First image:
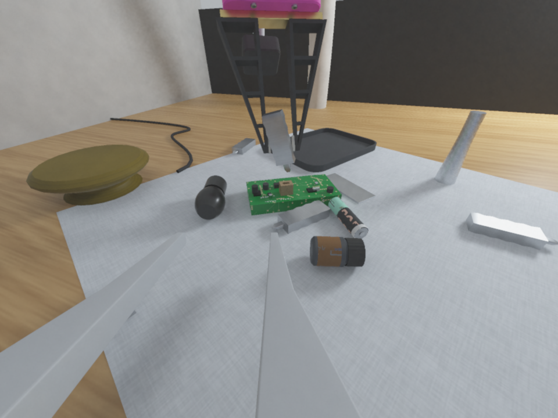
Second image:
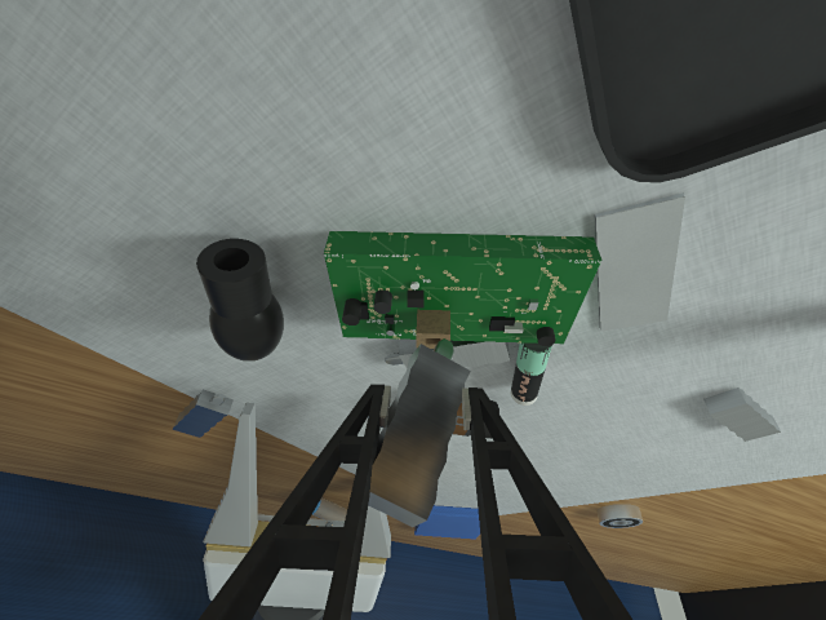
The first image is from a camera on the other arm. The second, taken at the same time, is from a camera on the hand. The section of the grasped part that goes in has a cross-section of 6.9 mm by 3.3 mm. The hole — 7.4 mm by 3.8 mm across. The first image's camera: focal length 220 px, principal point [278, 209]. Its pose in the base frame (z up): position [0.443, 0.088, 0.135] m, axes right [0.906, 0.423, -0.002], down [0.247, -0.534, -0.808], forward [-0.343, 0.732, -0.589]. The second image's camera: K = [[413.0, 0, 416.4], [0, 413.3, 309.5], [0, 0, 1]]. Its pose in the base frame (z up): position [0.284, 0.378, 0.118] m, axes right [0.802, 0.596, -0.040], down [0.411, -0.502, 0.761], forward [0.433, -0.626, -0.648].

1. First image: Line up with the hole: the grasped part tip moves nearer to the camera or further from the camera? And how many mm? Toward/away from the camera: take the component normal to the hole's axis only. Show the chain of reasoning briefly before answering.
The first image: tip at [288, 171], hole at [286, 183]
The second image: tip at [447, 341], hole at [433, 341]
Let g be the gap along the axis, d the offset away from the first image's camera, and s the offset to the right in the first image
s ≈ 2.3 mm
In the first image it looks 12.0 mm out along the axis: 0.87 g + 0.49 d = 12.0
In the second image it looks -0.1 mm out along the axis: 0.81 g - 0.57 d + 0.15 s = -0.1
Solving: g = 7.4 mm, d = 11.3 mm
Answer: nearer, 11.3 mm
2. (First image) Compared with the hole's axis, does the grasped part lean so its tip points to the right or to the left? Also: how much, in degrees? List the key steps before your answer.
Tip at [288, 171]
50 mm back along its center line: [275, 124]
If it were straight, that would be at [289, 123]
The difference has a component of 14.4 px to the left
At about 1.07 px/mm, that's 14.4 / 1.07 = 13.5 mm
Its back end leans asin(13.5 / 50) = 16° that way, so its tip points to the right
Answer: right, 16 deg
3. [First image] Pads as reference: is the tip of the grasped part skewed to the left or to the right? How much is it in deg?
right, 15 deg
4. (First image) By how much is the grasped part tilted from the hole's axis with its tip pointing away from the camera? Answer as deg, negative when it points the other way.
-1
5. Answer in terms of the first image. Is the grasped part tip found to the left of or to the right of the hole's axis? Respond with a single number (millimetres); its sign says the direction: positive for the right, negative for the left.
2.3
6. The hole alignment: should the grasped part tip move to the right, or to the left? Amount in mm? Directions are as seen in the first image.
left, 2.3 mm
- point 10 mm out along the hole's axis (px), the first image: [286, 174]
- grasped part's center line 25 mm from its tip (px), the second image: [428, 397]
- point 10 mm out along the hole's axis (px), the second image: [432, 362]
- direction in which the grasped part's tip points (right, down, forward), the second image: [0.30, -0.67, 0.68]
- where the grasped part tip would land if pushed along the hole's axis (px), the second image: [447, 325]
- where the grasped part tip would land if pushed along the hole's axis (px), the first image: [288, 178]
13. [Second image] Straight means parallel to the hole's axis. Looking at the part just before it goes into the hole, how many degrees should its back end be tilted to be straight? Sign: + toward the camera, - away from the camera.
-6°
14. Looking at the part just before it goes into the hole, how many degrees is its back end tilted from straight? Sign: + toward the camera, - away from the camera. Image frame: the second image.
+6°
